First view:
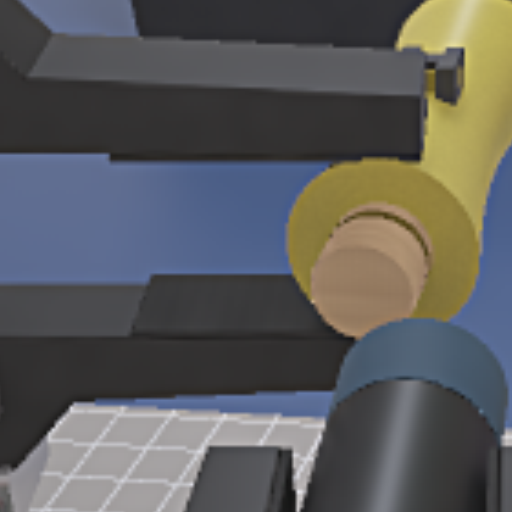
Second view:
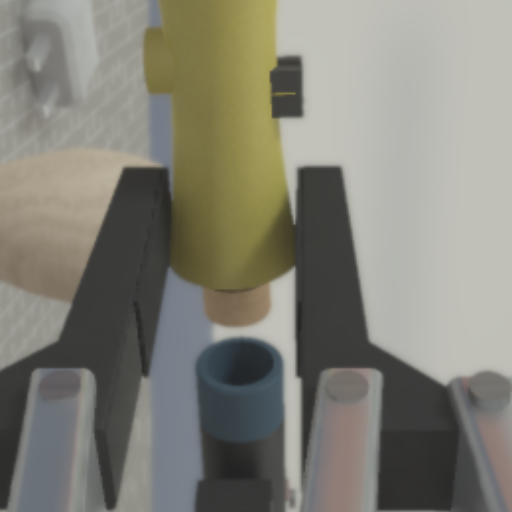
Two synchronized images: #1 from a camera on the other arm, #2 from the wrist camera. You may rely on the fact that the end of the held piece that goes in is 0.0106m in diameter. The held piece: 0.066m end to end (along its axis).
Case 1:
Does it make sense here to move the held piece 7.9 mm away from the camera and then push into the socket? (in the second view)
Not yet. Swing the held piece's tail end 5° towards the camera, pivoting on its leading end. Then make that move, and guide it straight in.
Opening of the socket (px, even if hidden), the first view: (423, 390)
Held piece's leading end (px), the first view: (361, 292)
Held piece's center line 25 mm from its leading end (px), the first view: (411, 192)
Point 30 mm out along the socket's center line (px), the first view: (454, 242)
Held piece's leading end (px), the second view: (237, 310)
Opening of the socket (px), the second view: (239, 362)
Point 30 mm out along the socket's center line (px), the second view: (233, 212)
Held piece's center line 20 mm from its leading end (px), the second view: (230, 194)
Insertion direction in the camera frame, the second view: [0.01, 0.88, 0.47]
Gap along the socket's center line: 16.9 mm
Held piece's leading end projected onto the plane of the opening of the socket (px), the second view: (241, 393)
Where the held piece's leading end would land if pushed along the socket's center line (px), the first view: (336, 380)

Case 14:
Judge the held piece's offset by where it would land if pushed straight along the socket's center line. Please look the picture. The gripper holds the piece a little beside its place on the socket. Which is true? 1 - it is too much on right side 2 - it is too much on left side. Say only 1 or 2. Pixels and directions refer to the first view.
2

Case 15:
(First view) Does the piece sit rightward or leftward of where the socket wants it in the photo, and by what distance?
Leftward, 7.8 mm

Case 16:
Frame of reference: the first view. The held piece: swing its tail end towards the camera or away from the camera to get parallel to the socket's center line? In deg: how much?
0°
